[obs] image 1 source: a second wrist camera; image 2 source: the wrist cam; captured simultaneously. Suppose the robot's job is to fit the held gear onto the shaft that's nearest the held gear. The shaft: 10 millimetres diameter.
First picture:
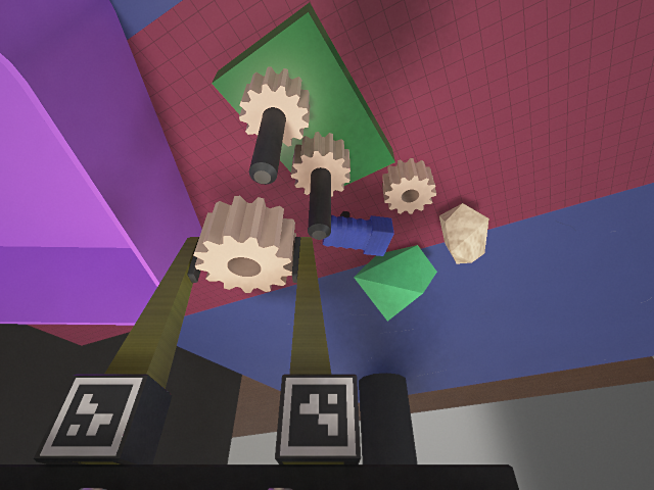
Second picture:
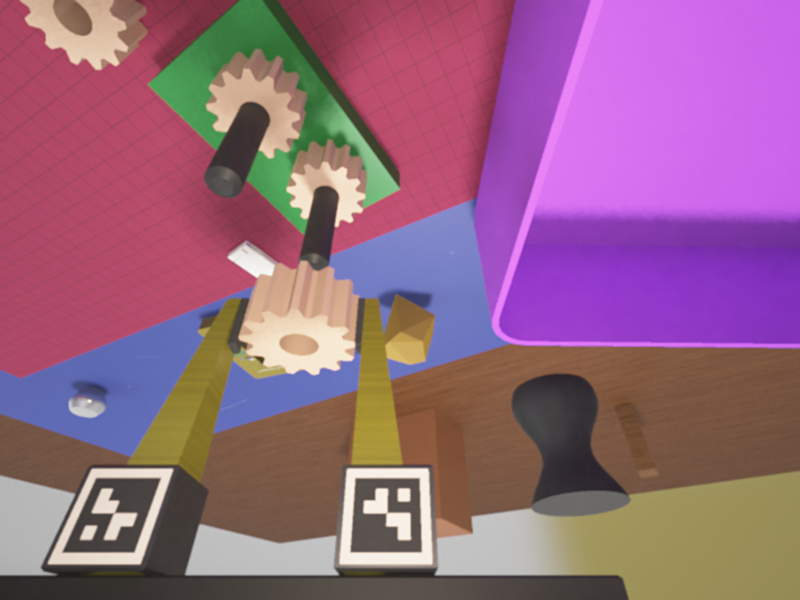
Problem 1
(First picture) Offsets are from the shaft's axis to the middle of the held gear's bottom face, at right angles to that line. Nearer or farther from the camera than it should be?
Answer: farther
